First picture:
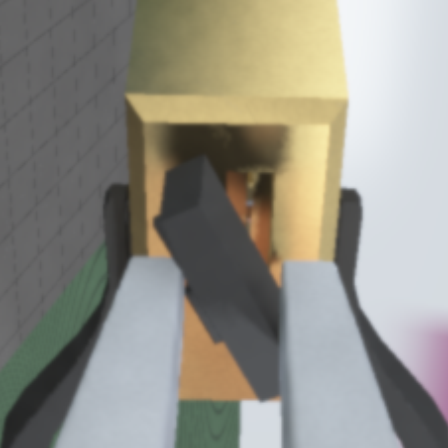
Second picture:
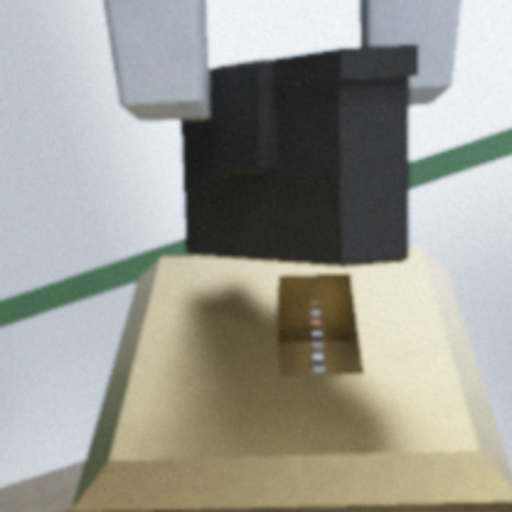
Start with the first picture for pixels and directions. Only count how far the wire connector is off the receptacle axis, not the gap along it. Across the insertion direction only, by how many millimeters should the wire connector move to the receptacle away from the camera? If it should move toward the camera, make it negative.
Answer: +4.7 mm
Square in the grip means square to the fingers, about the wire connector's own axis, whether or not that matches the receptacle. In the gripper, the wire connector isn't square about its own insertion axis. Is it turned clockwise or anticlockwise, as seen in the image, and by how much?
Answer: anticlockwise, 27°
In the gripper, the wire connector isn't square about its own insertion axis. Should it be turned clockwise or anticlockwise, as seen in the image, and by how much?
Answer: clockwise, 27°
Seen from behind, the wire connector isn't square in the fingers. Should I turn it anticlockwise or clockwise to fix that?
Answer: clockwise
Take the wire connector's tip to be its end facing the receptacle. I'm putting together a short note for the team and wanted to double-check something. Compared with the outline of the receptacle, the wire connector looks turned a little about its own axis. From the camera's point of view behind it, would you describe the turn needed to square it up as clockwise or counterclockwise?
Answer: Clockwise
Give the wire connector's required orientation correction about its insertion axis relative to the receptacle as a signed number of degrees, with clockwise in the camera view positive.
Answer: 27°
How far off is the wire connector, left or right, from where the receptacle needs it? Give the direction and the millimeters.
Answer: 2.0 mm left
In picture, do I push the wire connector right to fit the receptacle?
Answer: Yes
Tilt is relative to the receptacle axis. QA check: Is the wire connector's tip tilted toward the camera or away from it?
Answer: The tip is tilted 10° away from the camera.
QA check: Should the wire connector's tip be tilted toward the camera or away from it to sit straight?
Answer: The tip should be tilted 10° toward the camera.
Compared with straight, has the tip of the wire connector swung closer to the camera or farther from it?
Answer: farther
